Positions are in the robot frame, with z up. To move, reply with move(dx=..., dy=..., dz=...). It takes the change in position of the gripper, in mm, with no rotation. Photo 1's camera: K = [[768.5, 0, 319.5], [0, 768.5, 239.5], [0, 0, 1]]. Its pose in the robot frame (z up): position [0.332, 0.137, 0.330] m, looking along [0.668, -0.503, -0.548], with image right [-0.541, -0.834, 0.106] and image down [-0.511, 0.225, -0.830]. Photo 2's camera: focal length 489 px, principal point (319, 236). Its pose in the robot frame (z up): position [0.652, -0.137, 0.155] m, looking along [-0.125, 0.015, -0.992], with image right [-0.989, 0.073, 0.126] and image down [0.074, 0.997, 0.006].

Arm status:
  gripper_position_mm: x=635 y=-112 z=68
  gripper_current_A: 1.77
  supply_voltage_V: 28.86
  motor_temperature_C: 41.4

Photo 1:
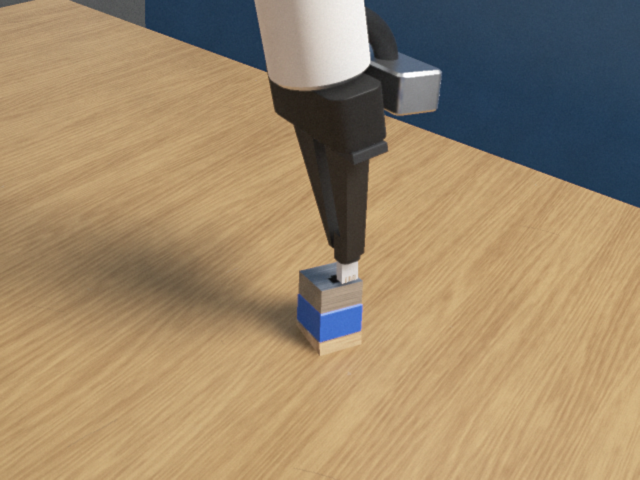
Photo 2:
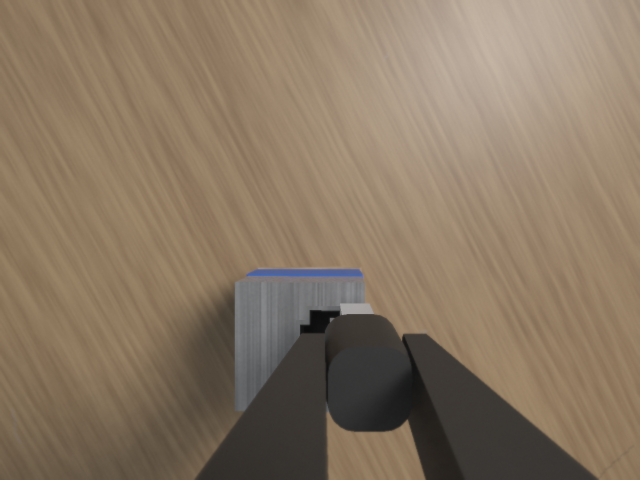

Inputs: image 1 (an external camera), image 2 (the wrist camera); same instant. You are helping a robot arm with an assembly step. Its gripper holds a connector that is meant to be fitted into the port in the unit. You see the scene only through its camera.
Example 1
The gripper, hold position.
move(dx=0, dy=0, dz=0)
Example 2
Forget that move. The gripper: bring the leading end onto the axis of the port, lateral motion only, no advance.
move(dx=7, dy=2, dz=-1)
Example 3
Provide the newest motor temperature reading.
41.4 C
